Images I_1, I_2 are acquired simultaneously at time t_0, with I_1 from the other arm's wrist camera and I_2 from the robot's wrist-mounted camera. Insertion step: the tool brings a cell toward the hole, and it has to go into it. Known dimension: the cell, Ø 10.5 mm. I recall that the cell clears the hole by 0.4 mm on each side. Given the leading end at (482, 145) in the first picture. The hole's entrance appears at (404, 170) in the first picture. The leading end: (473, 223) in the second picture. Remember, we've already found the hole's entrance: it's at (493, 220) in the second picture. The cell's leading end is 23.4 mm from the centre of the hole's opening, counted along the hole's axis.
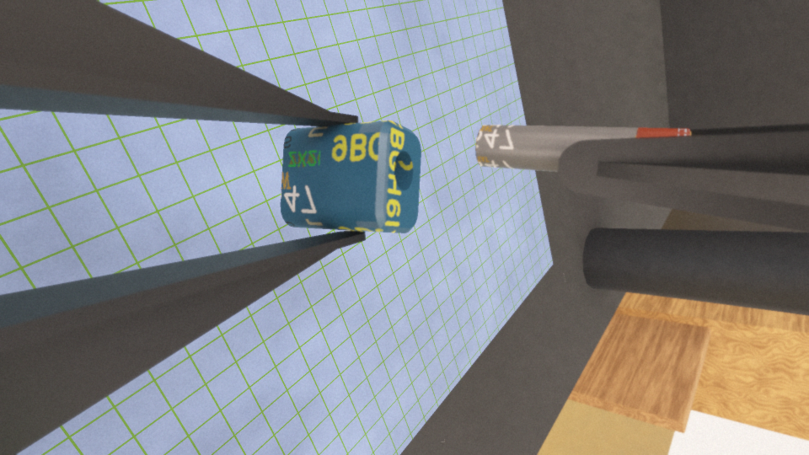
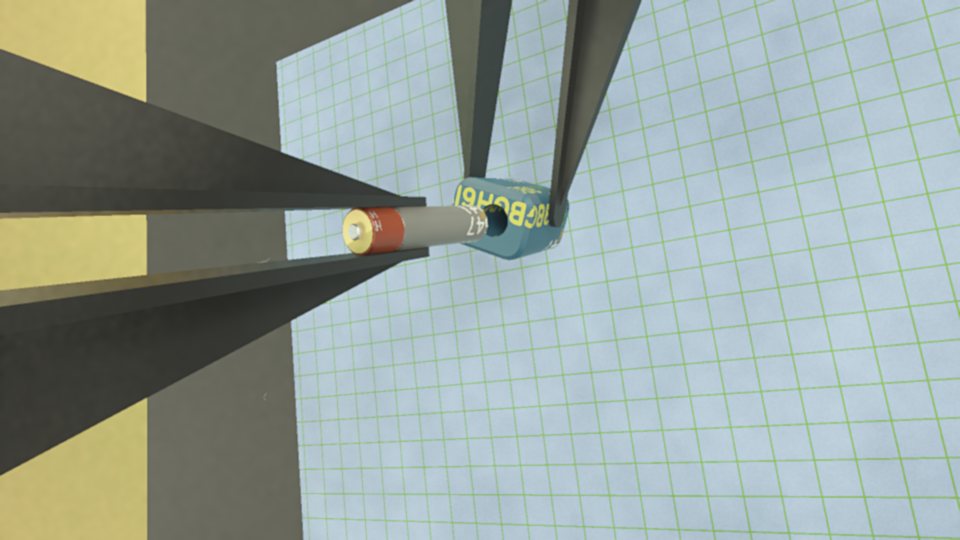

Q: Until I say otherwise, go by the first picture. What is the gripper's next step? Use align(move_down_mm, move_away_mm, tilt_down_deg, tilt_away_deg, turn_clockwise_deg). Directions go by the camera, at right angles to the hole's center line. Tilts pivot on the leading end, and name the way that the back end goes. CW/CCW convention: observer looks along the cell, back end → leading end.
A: align(5.9, 1.1, -5, 1, 0)
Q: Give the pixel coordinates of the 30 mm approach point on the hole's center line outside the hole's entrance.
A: (509, 168)
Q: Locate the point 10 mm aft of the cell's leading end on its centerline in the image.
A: (521, 147)
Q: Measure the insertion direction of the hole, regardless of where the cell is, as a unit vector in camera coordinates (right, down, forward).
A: [-0.88, -0.04, 0.47]
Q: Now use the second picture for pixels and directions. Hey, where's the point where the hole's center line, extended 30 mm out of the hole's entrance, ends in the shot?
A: (443, 226)
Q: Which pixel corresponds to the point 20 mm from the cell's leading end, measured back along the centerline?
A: (428, 226)
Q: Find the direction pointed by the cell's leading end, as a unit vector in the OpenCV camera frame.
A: [0.57, -0.12, 0.81]
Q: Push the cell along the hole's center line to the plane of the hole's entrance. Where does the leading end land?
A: (509, 218)
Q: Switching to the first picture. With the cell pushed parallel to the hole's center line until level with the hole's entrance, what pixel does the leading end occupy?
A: (401, 149)
